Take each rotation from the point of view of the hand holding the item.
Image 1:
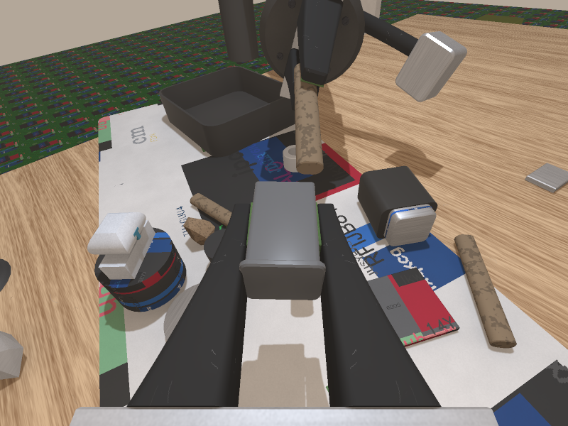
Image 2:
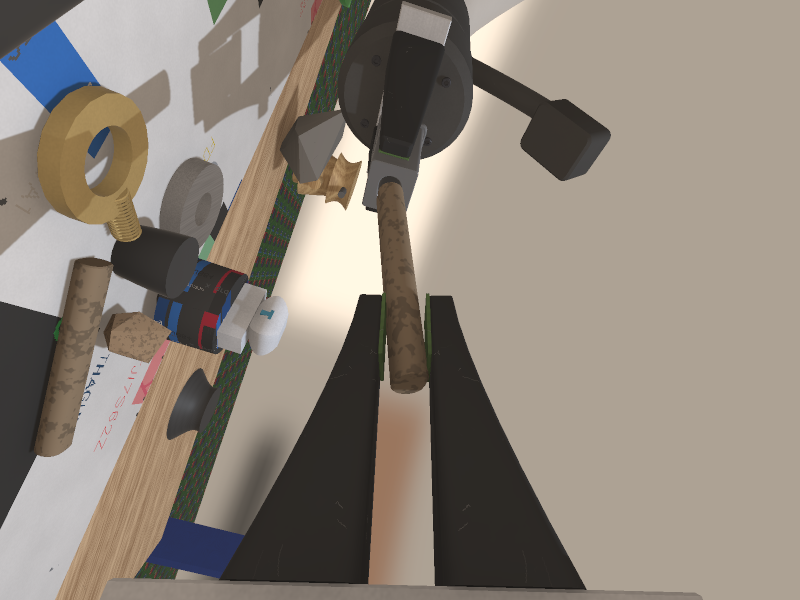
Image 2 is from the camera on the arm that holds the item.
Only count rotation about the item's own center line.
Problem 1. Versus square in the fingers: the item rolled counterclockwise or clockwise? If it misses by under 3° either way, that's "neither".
clockwise
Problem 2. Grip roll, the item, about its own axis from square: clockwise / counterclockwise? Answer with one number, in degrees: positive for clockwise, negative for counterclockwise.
+12
